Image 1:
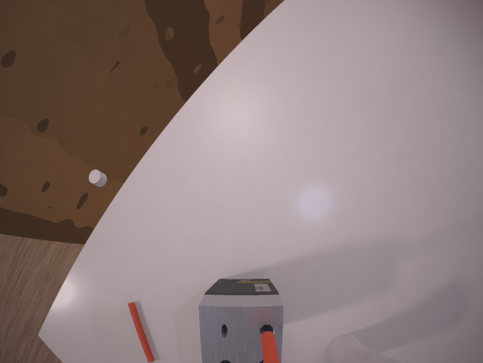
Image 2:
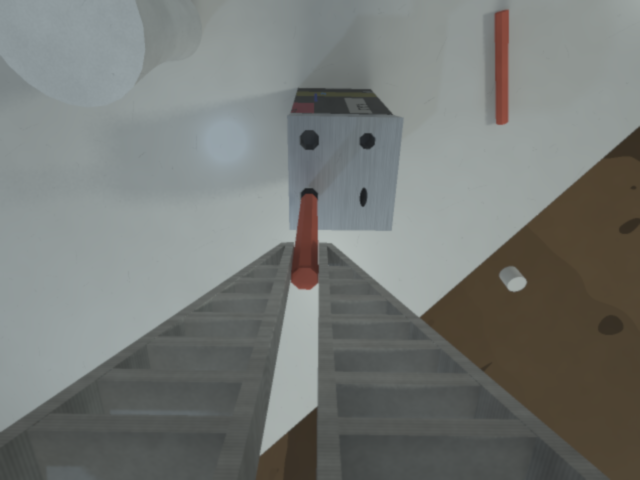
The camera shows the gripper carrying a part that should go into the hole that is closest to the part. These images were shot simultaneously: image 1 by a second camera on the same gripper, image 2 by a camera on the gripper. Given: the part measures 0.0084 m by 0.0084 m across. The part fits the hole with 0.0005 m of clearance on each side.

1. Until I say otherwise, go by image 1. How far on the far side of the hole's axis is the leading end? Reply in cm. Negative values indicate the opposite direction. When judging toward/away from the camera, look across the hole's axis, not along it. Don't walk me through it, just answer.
-0.03
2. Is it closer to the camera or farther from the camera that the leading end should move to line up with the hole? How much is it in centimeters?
Farther, 0.03 cm
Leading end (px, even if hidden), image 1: (267, 336)
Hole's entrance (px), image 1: (266, 331)
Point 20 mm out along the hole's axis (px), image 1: (268, 344)
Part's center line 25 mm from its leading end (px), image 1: (270, 355)
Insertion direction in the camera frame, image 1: [0.02, 0.11, 0.99]
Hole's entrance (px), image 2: (309, 196)
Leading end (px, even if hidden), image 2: (309, 201)
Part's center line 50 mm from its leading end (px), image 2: (307, 239)
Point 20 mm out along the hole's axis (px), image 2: (308, 208)
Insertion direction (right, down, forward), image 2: [-0.01, -0.39, 0.92]
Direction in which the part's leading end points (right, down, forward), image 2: [-0.01, -0.39, 0.92]
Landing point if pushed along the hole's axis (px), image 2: (309, 197)
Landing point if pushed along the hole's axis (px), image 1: (266, 330)
